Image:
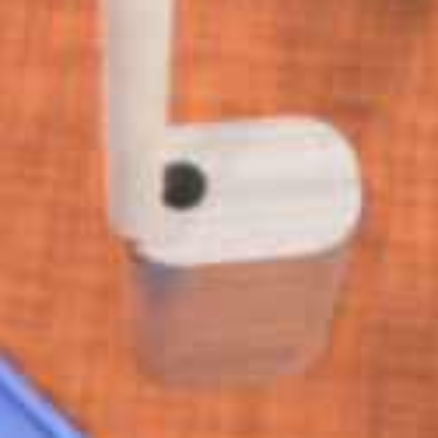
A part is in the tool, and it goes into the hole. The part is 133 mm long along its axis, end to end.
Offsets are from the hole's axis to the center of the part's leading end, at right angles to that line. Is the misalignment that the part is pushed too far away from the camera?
No
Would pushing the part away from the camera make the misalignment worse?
No
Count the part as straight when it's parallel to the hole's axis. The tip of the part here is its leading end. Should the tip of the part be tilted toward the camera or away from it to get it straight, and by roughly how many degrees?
Toward the camera, 4°
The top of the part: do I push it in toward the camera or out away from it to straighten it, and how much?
Out away from the camera, 4 degrees
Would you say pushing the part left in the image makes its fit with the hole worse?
Yes
